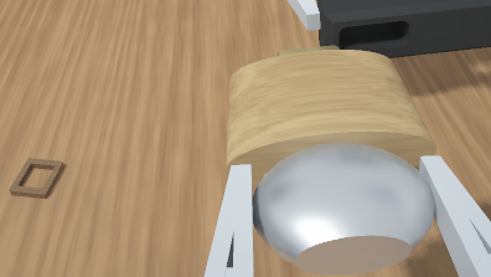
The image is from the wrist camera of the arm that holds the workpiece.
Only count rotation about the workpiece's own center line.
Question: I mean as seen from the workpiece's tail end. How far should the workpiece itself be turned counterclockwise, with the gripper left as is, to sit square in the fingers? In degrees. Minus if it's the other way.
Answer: -4
